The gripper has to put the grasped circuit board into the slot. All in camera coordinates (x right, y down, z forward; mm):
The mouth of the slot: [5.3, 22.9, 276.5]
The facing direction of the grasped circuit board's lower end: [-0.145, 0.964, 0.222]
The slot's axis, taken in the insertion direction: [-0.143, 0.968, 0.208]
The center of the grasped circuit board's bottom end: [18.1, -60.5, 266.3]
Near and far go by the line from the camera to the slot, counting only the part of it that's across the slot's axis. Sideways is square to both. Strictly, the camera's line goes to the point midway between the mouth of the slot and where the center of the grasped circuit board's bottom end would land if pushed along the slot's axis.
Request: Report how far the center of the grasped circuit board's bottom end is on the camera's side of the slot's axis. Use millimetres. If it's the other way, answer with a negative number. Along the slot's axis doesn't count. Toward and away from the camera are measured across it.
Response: -8
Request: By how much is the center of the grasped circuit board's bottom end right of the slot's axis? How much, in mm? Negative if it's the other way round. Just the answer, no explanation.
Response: 0
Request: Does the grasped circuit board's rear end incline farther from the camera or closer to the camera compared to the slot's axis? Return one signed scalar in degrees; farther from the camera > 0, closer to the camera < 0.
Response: -1
